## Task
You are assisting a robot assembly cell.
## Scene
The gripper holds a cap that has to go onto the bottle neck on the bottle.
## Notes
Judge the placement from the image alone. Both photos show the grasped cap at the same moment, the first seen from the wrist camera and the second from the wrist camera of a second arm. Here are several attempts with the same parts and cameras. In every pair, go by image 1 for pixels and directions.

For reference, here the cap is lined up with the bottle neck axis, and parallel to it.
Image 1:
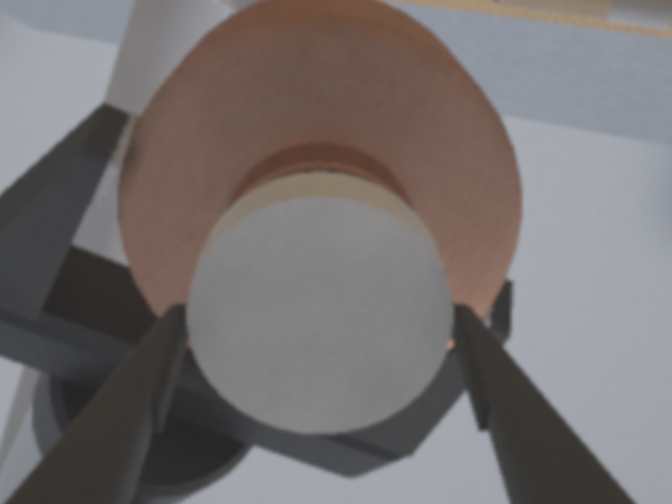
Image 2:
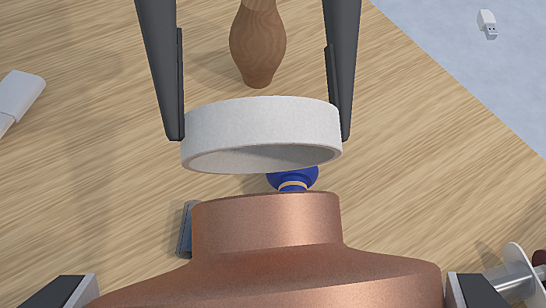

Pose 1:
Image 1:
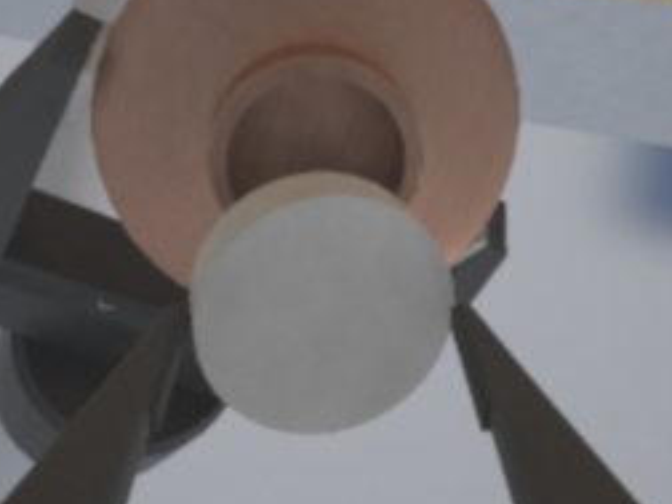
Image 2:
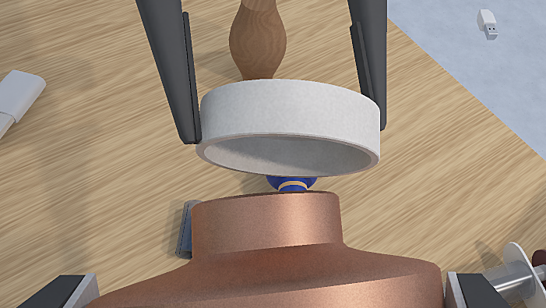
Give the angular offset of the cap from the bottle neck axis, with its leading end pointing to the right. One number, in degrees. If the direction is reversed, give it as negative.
-8
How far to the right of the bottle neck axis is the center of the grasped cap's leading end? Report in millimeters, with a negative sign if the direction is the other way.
-4.3
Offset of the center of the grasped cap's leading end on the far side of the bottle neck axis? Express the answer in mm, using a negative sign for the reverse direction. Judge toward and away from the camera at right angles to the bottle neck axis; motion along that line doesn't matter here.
20.3
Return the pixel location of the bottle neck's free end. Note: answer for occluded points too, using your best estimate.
(316, 164)
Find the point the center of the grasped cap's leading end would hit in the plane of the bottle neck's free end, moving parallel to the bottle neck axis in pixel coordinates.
(311, 269)
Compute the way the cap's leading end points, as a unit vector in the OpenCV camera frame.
[-0.21, -0.30, 0.93]
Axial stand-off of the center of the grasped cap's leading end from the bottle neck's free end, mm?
7.3 mm

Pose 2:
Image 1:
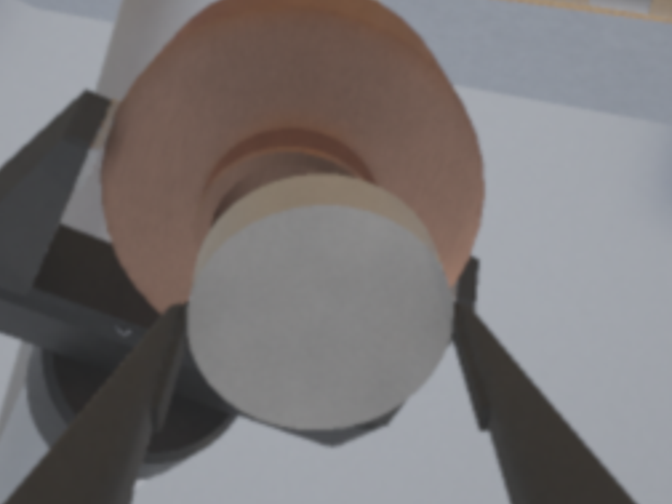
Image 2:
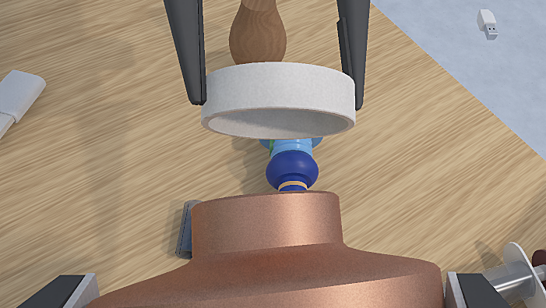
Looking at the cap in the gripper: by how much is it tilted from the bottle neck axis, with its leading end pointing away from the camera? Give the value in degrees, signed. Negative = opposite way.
-3
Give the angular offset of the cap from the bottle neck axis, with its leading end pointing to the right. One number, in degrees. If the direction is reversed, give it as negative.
-3
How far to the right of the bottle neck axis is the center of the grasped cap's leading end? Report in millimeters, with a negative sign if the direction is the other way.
5.7
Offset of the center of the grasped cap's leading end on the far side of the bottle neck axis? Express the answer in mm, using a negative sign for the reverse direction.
-1.3
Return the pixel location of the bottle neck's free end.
(289, 239)
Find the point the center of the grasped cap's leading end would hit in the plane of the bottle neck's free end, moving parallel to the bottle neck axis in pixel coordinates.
(317, 234)
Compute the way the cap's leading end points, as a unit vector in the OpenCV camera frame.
[-0.05, -0.39, 0.92]
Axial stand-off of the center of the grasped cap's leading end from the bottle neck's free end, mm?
21.4 mm

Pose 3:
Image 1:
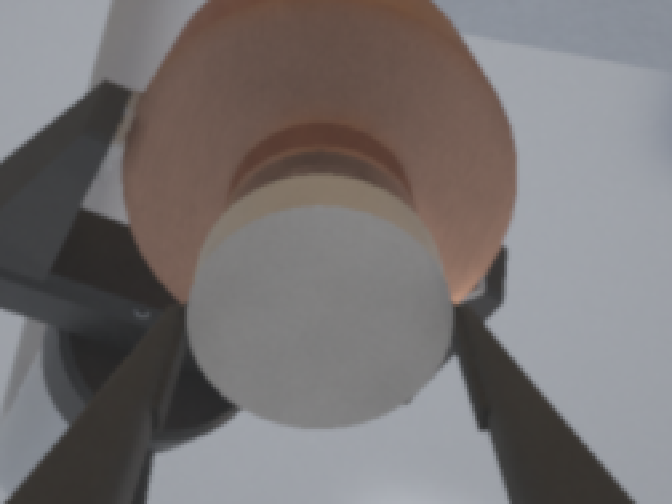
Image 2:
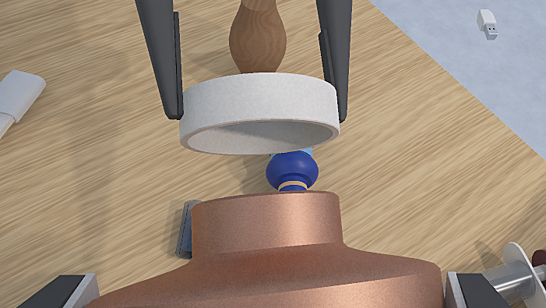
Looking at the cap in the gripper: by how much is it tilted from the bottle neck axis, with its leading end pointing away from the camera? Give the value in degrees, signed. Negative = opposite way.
0
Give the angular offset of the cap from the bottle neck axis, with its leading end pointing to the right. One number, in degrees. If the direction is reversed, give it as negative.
0
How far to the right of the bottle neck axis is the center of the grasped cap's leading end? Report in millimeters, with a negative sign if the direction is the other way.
-0.1
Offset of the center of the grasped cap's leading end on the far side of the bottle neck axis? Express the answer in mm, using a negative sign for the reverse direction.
-0.1
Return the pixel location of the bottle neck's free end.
(320, 239)
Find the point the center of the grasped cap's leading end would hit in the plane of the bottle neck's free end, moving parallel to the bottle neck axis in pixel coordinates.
(319, 238)
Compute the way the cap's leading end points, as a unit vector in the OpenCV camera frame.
[-0.01, -0.39, 0.92]
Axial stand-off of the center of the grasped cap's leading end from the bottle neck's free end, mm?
17.1 mm

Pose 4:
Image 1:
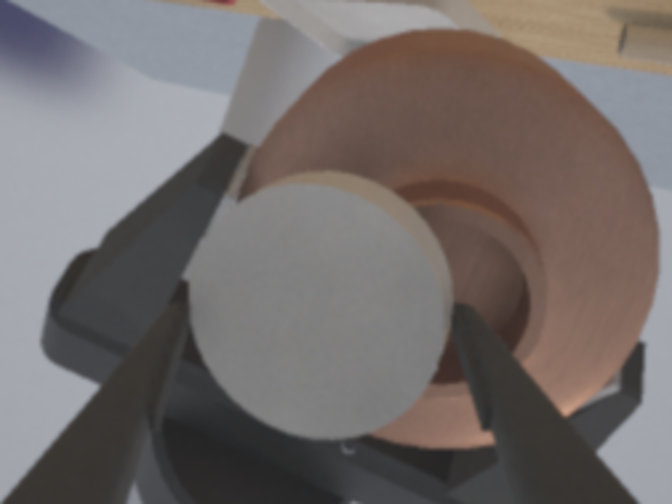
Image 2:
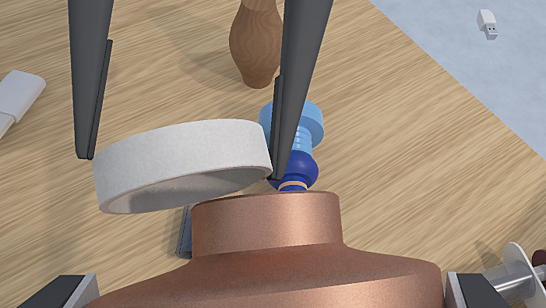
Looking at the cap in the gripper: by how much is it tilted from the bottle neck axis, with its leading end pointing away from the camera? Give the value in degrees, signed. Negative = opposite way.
4
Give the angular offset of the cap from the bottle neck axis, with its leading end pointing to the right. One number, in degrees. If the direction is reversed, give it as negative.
9
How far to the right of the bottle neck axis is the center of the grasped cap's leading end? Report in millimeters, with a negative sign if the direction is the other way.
-19.6
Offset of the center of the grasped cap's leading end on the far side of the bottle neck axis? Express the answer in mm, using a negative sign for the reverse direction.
-1.0
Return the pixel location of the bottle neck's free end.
(439, 304)
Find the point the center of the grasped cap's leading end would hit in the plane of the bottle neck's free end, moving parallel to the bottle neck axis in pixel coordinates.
(332, 283)
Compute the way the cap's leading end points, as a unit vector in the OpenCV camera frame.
[0.28, -0.16, 0.95]
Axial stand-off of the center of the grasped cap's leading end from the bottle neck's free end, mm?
3.8 mm

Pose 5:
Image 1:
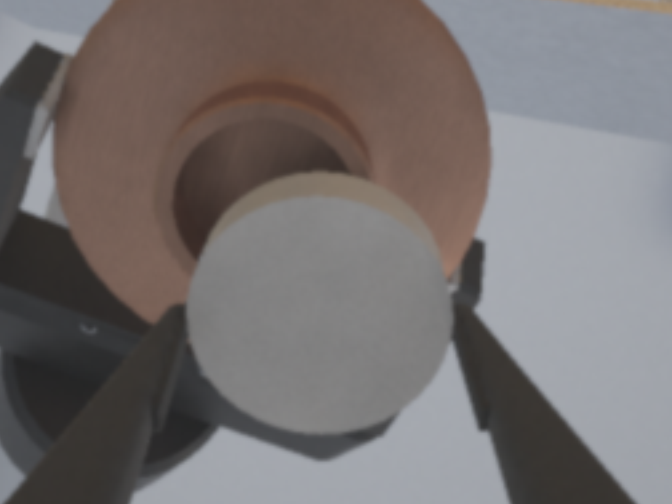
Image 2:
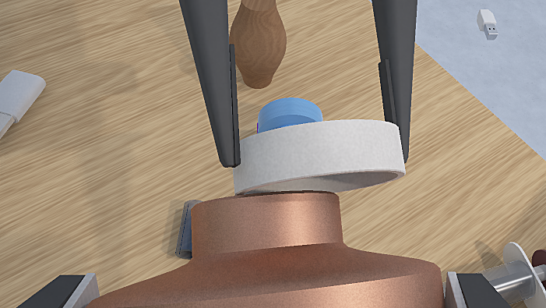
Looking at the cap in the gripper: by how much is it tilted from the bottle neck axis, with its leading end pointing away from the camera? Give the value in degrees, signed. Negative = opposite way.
0
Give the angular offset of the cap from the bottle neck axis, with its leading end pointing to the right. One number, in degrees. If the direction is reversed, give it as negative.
2
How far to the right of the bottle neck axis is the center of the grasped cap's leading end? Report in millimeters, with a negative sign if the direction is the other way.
10.9
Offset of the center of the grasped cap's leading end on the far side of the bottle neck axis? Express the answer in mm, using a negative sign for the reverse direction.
13.9
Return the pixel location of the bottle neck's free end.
(265, 207)
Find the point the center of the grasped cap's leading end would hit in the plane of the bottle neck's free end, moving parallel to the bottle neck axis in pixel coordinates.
(321, 284)
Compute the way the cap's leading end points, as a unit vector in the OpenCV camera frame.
[0.04, -0.31, 0.95]
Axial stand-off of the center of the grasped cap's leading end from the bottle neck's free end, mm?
1.4 mm
